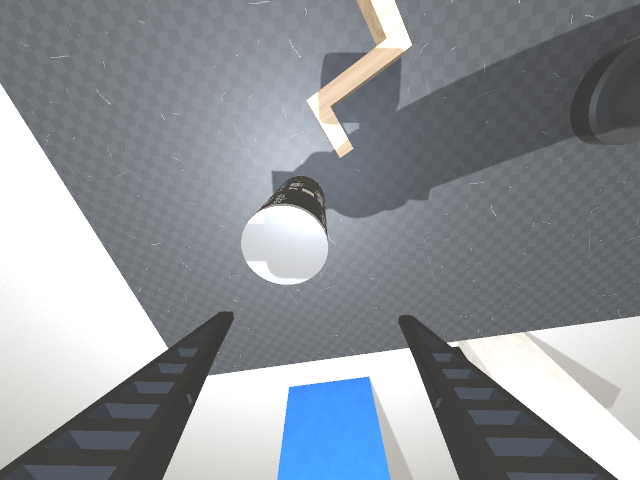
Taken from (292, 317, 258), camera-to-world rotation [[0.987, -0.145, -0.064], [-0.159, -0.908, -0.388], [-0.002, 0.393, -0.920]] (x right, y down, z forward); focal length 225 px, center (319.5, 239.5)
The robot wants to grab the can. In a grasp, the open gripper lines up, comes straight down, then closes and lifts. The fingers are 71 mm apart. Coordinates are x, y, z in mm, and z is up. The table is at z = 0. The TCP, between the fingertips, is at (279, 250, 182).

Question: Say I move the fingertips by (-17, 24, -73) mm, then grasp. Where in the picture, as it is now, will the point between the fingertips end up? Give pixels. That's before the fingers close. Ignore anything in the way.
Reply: (288, 217)

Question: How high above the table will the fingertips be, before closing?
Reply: 109 mm

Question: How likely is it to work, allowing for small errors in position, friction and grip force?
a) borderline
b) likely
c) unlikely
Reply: b

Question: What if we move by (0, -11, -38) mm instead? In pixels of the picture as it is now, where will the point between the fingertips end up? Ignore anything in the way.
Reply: (320, 287)

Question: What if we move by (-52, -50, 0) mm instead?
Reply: (235, 401)
